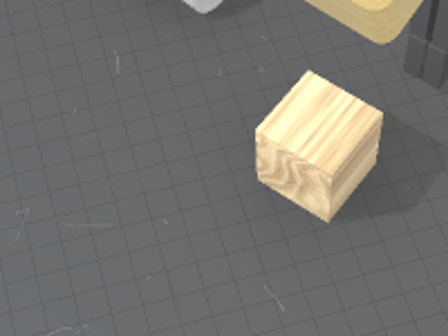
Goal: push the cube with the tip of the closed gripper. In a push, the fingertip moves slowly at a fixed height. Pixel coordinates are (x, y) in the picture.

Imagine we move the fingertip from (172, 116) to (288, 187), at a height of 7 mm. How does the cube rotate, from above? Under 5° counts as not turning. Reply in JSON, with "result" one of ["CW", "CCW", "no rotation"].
{"result": "CCW"}

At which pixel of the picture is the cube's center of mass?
(318, 147)
